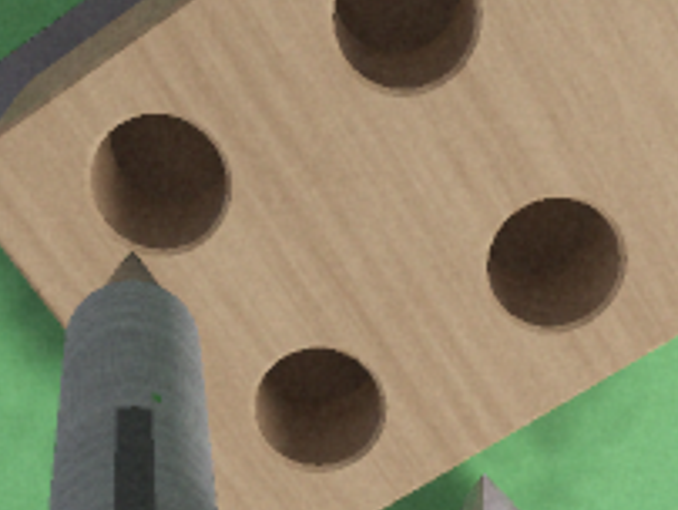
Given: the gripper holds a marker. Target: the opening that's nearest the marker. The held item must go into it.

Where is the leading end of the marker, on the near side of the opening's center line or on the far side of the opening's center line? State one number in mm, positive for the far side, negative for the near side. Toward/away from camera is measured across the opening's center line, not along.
-2.9
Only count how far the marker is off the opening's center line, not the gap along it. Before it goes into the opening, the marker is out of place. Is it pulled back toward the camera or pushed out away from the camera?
Pulled back
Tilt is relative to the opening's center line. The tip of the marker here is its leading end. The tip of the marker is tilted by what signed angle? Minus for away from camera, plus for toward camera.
-2°
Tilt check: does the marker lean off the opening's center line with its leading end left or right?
Left
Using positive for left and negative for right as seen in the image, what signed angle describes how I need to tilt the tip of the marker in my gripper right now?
-5°
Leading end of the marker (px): (132, 258)
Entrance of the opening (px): (158, 184)
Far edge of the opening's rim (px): (138, 247)
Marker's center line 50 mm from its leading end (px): (133, 428)
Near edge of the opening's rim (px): (178, 119)
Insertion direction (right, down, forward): [0.00, -0.50, 0.87]
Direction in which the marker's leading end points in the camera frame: [-0.10, -0.49, 0.86]
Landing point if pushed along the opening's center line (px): (162, 164)
